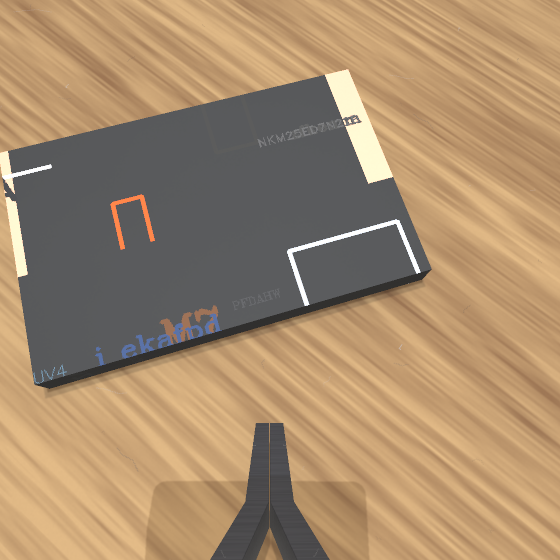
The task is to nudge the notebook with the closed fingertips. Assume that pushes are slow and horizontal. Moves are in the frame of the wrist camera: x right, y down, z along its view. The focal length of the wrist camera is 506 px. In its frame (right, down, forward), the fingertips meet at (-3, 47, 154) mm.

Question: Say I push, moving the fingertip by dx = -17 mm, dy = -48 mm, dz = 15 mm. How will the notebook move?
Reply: It slides along with almost no turn.

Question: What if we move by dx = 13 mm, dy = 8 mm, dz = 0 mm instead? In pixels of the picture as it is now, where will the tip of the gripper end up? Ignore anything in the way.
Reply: (313, 460)

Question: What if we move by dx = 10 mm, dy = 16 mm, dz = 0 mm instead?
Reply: (301, 488)
